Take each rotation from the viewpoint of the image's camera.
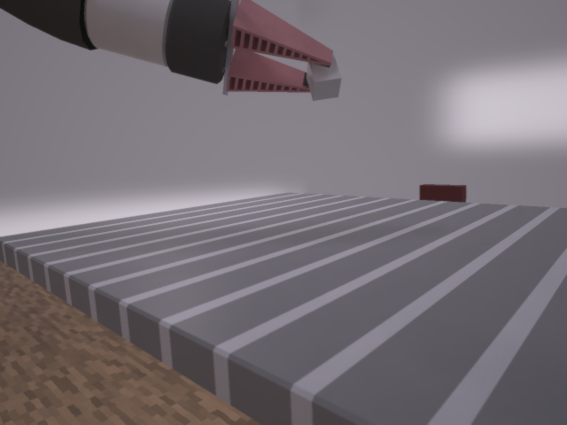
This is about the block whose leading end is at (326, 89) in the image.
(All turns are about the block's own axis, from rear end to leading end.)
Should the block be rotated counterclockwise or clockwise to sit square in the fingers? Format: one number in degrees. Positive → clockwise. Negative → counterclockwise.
11

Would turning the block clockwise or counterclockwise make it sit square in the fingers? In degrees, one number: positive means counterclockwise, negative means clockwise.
-11
